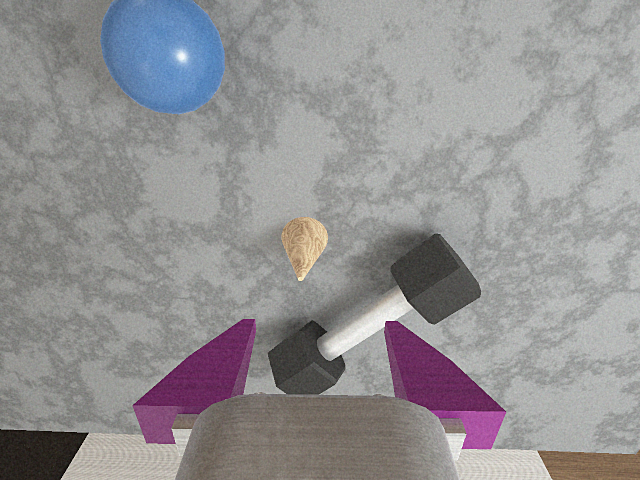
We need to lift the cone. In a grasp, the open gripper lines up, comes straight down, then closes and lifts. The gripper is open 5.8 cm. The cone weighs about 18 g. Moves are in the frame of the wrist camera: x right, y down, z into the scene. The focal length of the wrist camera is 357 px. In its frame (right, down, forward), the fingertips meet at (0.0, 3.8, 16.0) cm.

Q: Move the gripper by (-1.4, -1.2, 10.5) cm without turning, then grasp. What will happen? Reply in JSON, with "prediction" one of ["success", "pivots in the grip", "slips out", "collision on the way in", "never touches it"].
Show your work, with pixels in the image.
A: Open fingertips: (262, 275) and (340, 276)
Their height above the table: 5.8 cm
Way in: clear.
The fingers overlap it by 0.5 cm from their tips.
Width at the pads: 0.6 cm
Once gripped, the pads press on it about 15° from head-on.
Weight: about 18 g
Center of mass: (303, 247), 0.0 cm horizontally from the middle of where it's gripped
The pads can hold that.
Answer: {"prediction": "success"}

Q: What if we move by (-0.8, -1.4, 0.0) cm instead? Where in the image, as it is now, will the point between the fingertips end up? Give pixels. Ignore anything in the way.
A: (303, 294)

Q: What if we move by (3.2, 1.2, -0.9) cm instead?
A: (395, 358)

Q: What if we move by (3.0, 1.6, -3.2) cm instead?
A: (404, 390)

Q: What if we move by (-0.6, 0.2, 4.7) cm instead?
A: (309, 308)

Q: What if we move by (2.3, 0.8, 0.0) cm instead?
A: (370, 342)

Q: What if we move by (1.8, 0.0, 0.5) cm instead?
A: (359, 322)

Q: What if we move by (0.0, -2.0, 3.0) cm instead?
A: (320, 273)
